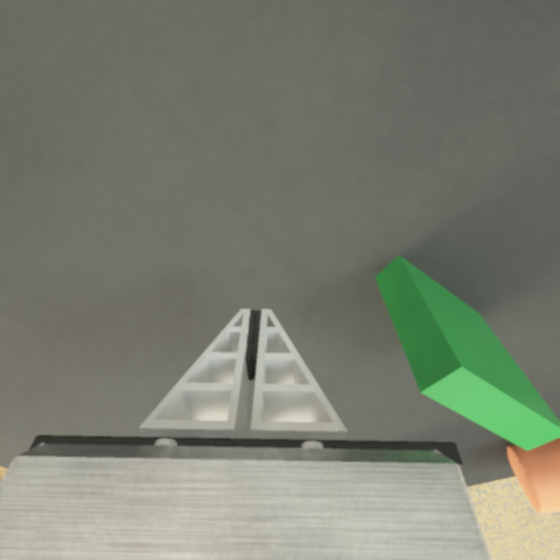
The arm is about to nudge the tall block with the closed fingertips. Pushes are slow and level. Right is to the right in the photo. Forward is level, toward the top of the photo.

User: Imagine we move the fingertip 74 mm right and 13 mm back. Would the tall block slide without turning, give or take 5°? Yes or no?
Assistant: No
